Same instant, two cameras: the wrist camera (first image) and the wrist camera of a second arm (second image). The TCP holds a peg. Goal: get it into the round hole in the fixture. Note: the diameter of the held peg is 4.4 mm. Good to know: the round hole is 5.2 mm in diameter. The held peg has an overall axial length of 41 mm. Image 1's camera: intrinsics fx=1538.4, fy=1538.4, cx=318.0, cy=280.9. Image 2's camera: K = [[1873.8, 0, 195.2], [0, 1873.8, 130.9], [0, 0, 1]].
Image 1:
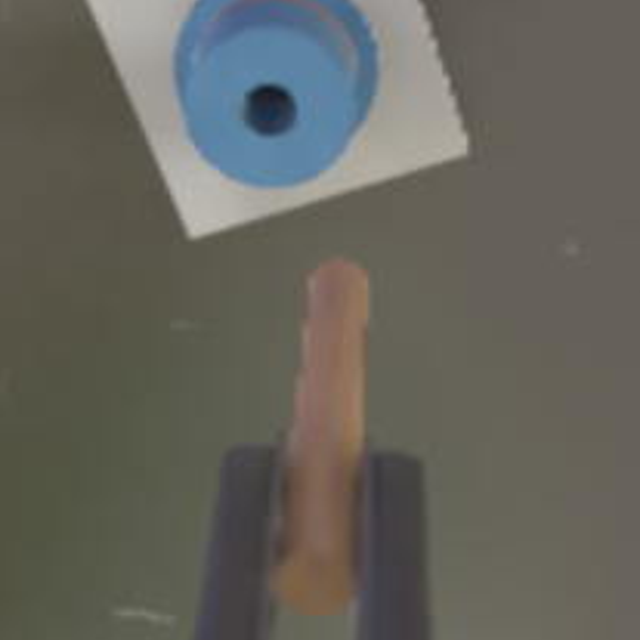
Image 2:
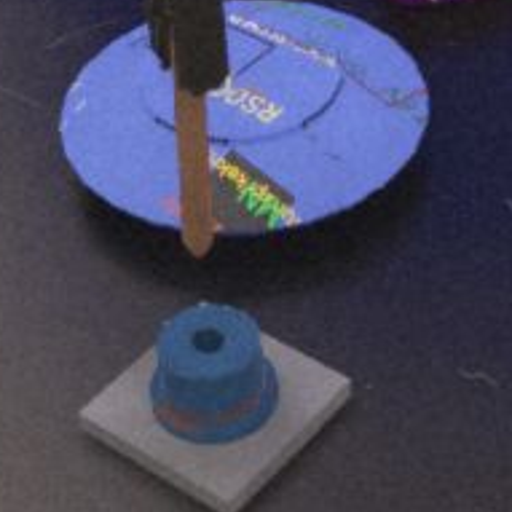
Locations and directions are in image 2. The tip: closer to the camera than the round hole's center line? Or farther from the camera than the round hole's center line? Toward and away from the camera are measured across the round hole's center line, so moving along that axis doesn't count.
closer

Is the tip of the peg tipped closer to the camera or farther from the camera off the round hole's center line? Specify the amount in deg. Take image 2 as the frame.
closer, 2°

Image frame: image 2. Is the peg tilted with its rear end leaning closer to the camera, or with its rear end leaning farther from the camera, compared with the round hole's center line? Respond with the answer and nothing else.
farther

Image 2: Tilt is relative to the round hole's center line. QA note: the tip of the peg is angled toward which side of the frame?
Left

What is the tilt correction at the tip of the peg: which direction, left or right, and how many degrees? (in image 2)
Right, 3°
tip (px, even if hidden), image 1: [339, 270]
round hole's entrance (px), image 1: [269, 110]
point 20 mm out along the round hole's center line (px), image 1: [253, 202]
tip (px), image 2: [198, 252]
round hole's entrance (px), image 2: [208, 340]
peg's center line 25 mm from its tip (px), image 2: [190, 110]
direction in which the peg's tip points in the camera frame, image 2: [0.04, 0.80, 0.60]
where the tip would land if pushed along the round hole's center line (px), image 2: [213, 376]
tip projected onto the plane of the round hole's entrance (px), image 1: [345, 144]

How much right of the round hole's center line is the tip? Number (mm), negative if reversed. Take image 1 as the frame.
7
